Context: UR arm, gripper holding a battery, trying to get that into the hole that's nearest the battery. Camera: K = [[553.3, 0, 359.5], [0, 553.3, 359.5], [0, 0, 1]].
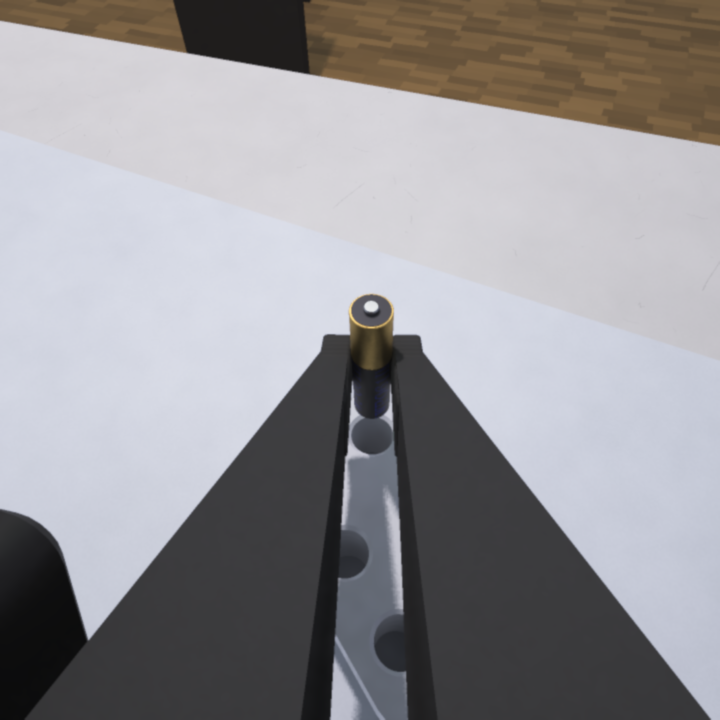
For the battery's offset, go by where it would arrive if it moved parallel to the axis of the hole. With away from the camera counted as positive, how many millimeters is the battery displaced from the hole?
3.4 mm

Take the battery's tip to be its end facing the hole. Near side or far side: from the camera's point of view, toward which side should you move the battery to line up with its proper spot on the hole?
Near side

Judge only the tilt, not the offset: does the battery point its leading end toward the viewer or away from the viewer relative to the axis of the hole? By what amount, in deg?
away, 1°
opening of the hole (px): (372, 433)
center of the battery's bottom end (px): (371, 403)
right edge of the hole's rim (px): (393, 433)
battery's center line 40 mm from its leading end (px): (371, 320)
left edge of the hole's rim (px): (351, 433)
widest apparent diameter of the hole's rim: 42 px
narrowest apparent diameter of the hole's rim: 38 px
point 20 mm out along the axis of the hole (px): (372, 401)
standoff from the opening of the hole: 12.6 mm
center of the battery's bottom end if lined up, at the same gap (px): (372, 413)
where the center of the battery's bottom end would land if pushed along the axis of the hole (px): (371, 423)
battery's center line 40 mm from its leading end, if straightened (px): (372, 318)
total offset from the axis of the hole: 3.4 mm
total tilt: 1°
